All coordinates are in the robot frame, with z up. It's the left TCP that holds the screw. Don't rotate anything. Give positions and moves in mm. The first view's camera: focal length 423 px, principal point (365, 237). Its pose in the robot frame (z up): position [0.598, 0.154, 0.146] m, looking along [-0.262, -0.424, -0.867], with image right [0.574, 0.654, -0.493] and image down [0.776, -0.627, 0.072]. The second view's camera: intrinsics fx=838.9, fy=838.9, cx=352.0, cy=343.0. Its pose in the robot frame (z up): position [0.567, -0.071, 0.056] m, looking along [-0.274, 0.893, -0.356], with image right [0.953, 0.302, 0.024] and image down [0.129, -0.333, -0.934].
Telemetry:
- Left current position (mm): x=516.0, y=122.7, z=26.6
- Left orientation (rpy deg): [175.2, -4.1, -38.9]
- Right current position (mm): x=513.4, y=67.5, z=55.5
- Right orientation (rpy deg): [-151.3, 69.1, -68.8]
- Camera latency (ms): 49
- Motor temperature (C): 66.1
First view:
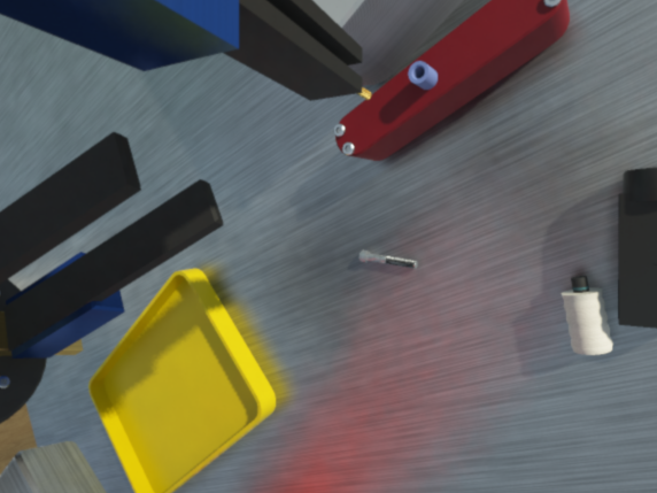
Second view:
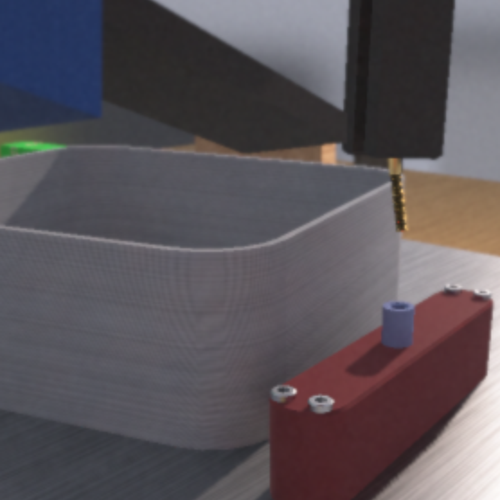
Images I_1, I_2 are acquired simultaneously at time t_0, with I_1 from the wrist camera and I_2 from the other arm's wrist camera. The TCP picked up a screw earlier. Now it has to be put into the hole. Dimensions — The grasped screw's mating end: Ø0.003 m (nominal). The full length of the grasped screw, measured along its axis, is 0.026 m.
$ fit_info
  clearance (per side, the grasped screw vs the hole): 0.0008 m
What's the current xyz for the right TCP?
x=513.4, y=67.5, z=55.5
